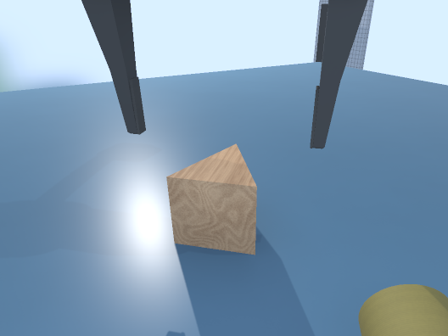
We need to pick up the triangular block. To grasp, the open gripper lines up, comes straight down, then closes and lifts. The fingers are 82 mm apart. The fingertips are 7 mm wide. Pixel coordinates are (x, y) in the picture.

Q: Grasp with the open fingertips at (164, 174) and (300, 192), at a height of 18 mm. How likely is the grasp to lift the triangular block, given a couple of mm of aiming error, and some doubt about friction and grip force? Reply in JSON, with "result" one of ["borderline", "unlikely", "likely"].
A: {"result": "likely"}
